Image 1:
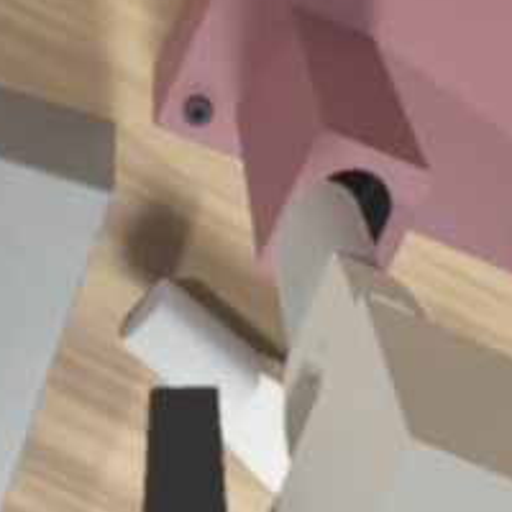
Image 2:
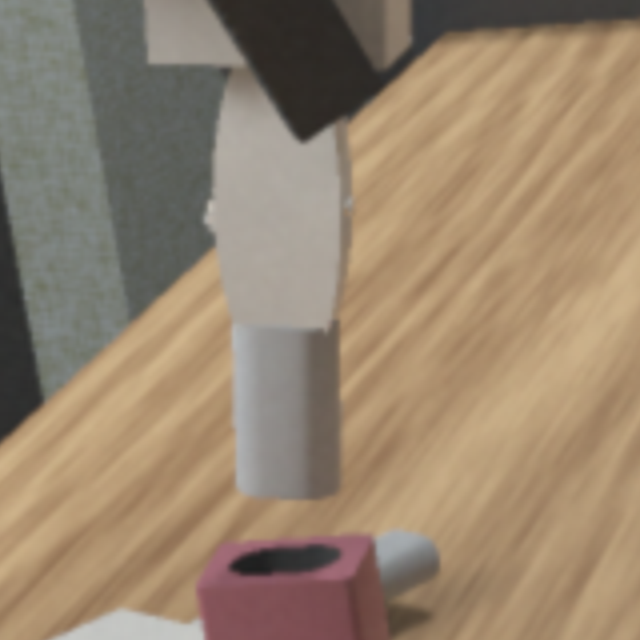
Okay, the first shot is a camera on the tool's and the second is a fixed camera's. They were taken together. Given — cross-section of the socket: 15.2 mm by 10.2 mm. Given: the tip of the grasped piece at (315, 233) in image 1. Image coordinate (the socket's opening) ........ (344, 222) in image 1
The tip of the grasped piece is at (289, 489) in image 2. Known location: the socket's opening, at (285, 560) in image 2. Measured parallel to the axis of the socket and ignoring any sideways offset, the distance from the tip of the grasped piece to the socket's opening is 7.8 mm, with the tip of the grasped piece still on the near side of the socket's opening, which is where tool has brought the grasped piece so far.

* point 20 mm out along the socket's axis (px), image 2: (261, 415)
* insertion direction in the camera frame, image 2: [0.12, 0.92, 0.38]
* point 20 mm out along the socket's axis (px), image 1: (369, 310)
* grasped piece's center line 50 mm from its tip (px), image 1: (376, 450)

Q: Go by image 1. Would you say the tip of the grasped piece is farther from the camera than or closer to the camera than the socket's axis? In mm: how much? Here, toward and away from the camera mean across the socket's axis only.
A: closer, 3.8 mm

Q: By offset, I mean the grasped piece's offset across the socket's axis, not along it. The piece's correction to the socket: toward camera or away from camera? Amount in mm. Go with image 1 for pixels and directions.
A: Away from camera, 3.8 mm.

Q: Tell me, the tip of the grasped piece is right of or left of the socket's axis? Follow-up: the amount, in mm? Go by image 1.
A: left, 3.9 mm

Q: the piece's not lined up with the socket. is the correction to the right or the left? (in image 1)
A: to the right
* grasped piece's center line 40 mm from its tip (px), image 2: (283, 188)
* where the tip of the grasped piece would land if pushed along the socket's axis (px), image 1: (308, 202)
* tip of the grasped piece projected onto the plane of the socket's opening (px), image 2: (298, 544)
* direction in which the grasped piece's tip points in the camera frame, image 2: [0.00, 0.94, 0.34]

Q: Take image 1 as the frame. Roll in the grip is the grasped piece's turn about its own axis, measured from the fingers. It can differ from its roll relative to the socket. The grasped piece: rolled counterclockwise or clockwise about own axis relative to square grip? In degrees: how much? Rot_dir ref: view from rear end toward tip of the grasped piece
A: clockwise, 26 degrees

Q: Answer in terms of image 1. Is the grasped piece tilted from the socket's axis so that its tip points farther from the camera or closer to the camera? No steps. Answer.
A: farther

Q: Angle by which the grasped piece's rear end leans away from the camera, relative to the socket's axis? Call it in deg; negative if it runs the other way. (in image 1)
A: -8
